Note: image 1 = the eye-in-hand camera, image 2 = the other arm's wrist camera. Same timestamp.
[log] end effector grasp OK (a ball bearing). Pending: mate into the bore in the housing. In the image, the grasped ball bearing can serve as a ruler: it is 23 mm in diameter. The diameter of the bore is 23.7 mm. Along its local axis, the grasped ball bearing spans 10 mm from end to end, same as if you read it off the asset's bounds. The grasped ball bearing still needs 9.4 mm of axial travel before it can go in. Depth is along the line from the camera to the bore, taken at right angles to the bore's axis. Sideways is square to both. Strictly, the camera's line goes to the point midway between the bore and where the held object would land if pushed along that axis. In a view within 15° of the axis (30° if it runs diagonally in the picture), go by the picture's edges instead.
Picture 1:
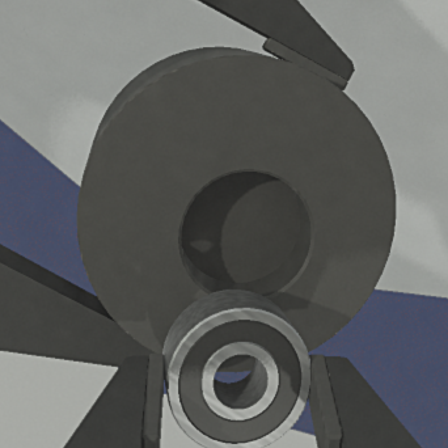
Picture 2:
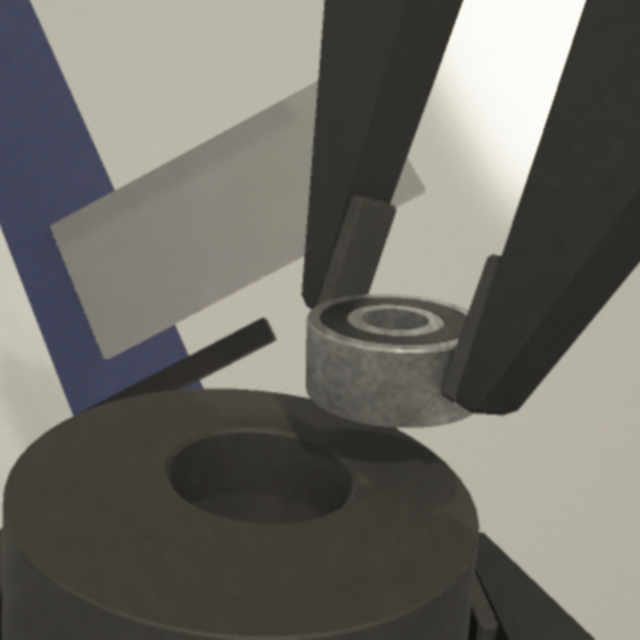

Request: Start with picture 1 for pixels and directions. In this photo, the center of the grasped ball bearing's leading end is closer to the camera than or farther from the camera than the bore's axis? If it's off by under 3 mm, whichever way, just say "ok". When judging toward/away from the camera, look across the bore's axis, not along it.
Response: farther
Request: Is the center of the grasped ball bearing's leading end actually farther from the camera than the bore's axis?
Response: yes
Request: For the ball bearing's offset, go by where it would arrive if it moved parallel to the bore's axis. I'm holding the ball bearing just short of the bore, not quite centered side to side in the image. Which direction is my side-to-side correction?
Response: Rightward.
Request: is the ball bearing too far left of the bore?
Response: yes
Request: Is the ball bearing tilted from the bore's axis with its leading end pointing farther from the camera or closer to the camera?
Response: farther
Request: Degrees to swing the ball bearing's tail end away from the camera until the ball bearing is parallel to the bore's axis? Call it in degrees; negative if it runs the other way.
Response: 2
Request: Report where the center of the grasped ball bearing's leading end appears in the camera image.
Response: [230, 357]
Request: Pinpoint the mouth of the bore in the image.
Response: [247, 237]
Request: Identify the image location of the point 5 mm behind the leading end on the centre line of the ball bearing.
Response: [235, 369]
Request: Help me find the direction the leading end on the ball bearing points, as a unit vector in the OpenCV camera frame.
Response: [-0.17, -0.04, 0.98]
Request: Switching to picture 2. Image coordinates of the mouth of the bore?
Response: [260, 470]
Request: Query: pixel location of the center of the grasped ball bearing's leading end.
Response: [392, 389]
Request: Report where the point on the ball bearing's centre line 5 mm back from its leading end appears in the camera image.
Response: [393, 353]
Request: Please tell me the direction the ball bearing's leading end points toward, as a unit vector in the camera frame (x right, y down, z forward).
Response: [0.01, 0.99, 0.17]
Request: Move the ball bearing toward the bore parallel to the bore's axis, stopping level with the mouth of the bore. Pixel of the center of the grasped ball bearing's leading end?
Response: [386, 455]
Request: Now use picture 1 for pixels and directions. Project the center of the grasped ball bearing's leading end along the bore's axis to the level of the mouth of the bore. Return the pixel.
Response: [223, 334]
